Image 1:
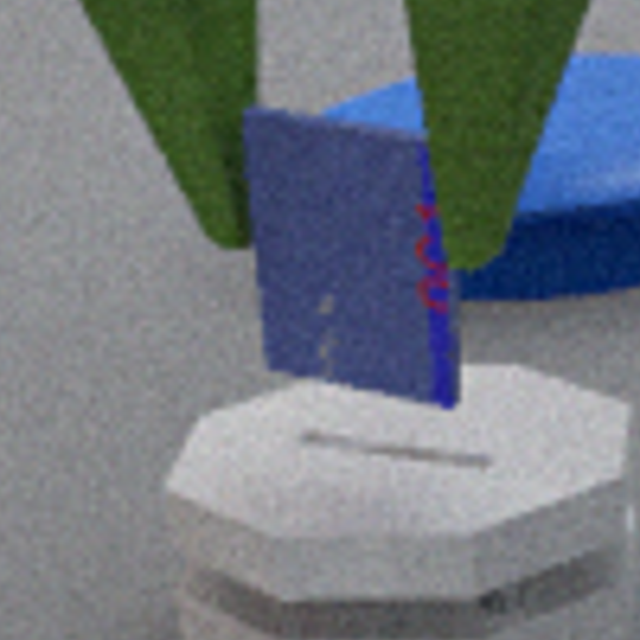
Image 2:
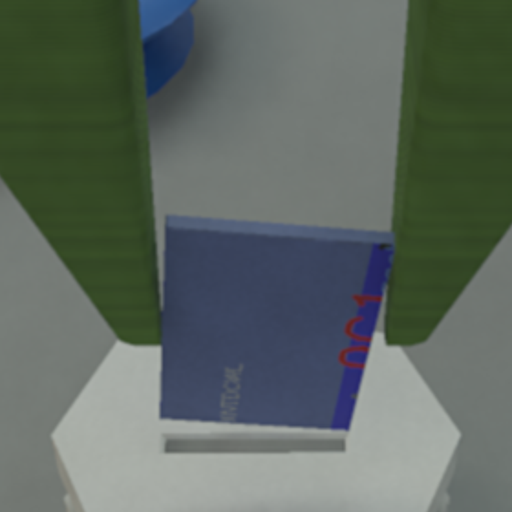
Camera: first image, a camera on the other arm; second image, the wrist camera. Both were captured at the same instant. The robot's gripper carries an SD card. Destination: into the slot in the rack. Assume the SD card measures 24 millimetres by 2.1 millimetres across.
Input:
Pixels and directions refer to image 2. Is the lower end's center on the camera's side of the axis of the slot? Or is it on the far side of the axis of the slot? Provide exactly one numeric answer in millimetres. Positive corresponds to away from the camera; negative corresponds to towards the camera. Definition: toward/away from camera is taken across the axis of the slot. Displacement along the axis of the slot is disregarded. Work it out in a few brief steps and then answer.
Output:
Image 2: lower end at [254, 419], slot at [255, 442]
Image 1: lower end at [362, 386], slot at [391, 449]
Let g be the gap along the axis, d the offset away from image 2's camera, and s the offset to the right in image 2
s ≈ 0.0 mm
In image 2 it looks 2.9 mm out along the axis: 0.69 g + 0.72 d = 2.9
In image 1 it looks 7.3 mm out along the axis: 0.93 g + 0.32 d - 0.19 s = 7.3
Solving: g = 9.6 mm, d = -5.2 mm
Answer: -5.2

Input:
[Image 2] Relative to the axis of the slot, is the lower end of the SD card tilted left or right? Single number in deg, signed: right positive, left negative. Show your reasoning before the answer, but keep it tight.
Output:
Lower end at [254, 419]
30 mm back along its center line: [279, 243]
If it were straight, that would be at [252, 216]
The difference has a component of 26.9 px right
At about 9.47 px/mm, that's 26.9 / 9.47 = 2.8 mm
Its back end leans asin(2.8 / 30) = 5° that way, so its lower end points left
Answer: -5

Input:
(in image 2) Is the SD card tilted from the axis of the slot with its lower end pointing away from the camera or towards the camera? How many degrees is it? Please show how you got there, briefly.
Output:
If it were straight, the SD card would be seen about 45° from end-on
It's seen about 38° from end-on
Its back end leans 45 - 38 = 7° towards the camera, so its lower end points away from the camera
Answer: 7° away
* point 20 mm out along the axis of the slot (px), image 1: [378, 283]
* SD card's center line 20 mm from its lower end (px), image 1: [351, 225]
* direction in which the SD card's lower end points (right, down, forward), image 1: [0.12, 0.83, 0.54]
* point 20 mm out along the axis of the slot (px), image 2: [253, 327]
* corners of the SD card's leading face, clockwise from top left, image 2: [159, 406], [348, 418], [349, 432], [158, 420]
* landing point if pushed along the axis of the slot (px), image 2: [255, 472]
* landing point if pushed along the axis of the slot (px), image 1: [368, 466]

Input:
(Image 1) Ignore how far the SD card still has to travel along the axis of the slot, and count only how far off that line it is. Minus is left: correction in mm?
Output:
2.8 mm

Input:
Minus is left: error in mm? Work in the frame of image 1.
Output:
-2.8 mm

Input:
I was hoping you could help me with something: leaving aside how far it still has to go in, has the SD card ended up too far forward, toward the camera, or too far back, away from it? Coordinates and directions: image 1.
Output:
forward

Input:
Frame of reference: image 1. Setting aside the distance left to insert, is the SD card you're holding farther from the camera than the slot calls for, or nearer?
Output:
Nearer
